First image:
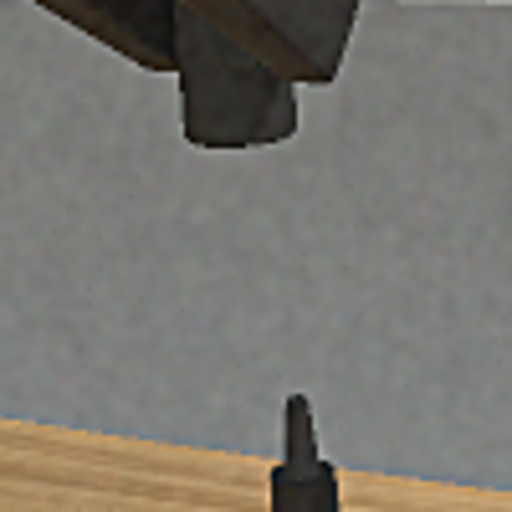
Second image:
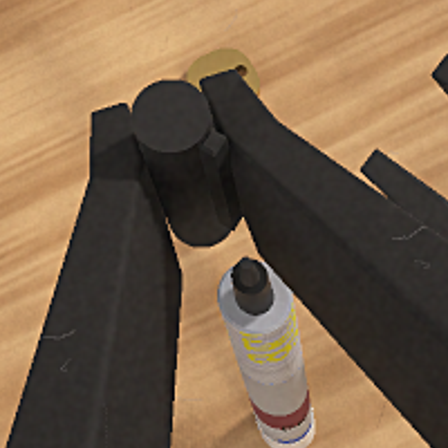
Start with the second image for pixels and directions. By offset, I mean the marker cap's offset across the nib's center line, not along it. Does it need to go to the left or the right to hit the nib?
right
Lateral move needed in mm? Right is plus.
4.9 mm
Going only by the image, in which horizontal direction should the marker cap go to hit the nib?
Rightward
